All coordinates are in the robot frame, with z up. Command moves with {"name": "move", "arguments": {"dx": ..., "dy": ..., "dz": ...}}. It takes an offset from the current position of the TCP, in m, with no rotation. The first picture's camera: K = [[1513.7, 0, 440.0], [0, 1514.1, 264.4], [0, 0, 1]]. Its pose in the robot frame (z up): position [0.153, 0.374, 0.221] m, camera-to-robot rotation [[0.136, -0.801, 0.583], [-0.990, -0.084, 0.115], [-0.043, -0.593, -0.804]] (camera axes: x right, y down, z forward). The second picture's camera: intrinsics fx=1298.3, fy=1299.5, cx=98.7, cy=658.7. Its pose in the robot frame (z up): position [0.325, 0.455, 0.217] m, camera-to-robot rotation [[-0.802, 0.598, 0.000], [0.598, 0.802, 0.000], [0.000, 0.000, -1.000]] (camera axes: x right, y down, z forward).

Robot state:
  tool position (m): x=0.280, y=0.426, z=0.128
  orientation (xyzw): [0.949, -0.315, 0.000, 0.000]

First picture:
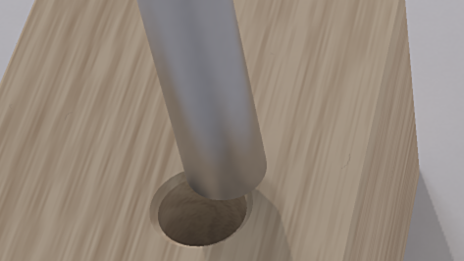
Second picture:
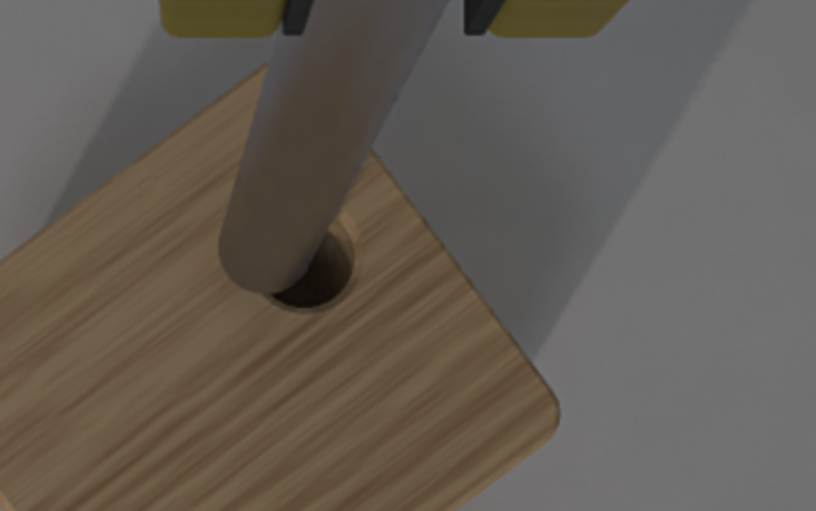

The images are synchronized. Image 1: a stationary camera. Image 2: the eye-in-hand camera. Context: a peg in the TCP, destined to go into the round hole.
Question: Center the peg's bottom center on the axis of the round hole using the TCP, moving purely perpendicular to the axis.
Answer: {"name": "move", "arguments": {"dx": -0.004, "dy": 0.003, "dz": 0.000}}
